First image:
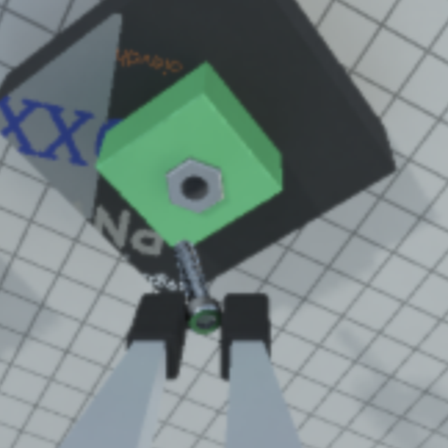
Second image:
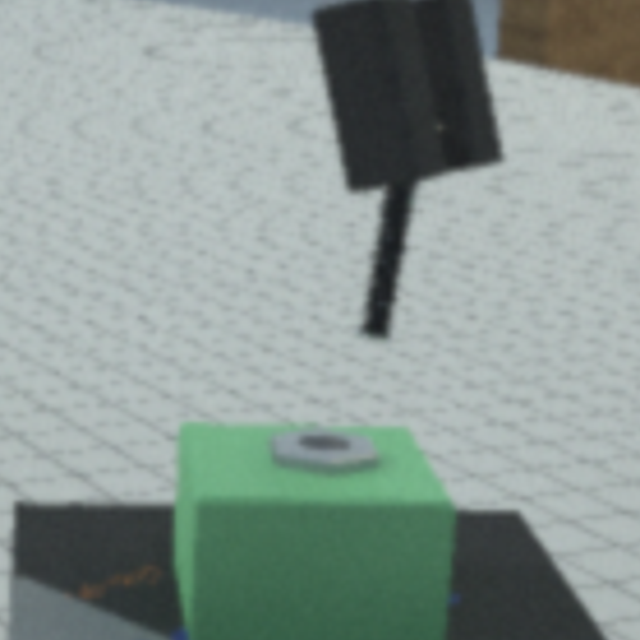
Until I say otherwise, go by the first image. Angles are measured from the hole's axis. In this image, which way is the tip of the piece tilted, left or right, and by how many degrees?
Left, 14 degrees
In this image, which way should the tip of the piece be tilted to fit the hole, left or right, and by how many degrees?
Right, 14 degrees
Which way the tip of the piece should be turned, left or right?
It should be turned to the right.
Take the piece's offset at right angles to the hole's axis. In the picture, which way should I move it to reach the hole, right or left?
right
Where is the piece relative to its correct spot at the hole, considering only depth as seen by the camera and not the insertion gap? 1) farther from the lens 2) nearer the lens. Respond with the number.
1
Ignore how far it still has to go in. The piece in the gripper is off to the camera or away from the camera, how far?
Away from the camera, 5.8 mm.
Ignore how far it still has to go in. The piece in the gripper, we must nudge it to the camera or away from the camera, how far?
To the camera, 5.8 mm.
